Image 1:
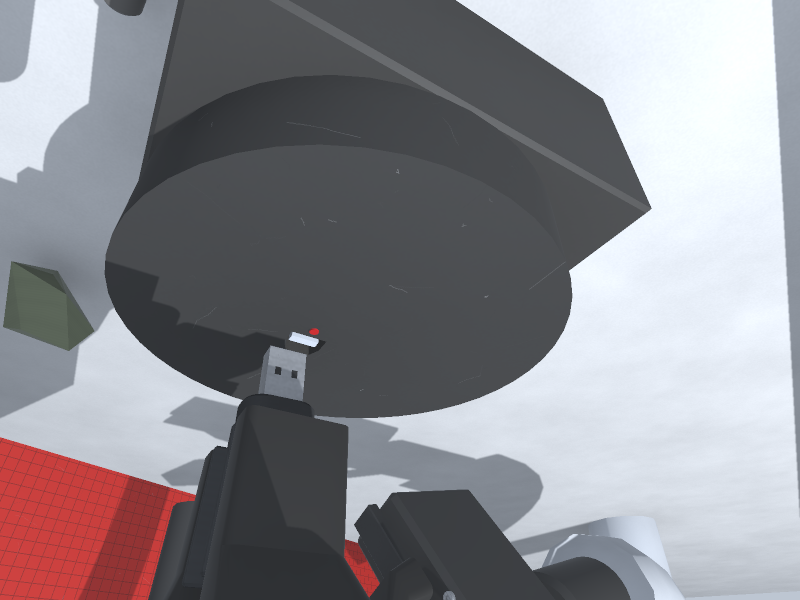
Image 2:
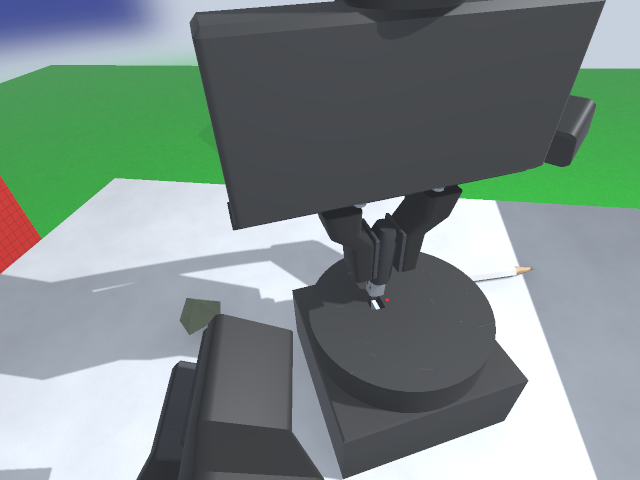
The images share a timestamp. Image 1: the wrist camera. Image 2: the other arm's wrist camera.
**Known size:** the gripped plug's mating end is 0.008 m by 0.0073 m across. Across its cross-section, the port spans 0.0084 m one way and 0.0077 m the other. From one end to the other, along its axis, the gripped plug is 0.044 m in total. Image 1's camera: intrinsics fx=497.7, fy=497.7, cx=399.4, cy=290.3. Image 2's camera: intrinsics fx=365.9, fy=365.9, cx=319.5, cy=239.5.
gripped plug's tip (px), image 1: (282, 357)
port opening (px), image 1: (302, 344)
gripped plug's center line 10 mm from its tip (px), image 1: (278, 398)
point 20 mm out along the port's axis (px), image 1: (291, 428)
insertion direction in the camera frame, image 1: [0.00, -0.79, 0.61]
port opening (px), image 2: (375, 303)
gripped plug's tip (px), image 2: (374, 291)
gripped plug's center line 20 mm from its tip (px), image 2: (378, 264)
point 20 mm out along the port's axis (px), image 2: (378, 276)
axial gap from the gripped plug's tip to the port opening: 5 mm
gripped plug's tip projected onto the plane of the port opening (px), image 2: (373, 297)
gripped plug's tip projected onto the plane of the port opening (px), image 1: (286, 338)

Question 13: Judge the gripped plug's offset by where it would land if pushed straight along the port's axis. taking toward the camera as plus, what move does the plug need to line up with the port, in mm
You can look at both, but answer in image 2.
+4 mm

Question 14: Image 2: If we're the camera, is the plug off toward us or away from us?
away from us

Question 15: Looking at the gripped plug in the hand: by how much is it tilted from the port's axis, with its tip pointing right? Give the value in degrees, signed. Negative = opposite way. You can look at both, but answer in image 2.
-3.4

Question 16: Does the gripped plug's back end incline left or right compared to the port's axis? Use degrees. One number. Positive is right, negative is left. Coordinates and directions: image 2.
+3.4

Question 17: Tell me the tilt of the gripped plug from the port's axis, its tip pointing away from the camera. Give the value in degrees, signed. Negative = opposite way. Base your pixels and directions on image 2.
0.0

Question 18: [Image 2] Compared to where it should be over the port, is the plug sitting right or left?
left

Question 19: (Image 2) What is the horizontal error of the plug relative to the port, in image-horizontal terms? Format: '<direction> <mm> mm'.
left 1 mm

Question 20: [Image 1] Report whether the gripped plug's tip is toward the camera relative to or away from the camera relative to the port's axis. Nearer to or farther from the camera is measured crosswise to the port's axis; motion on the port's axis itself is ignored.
toward

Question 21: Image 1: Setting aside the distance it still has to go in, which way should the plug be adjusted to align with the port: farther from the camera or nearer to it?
Farther
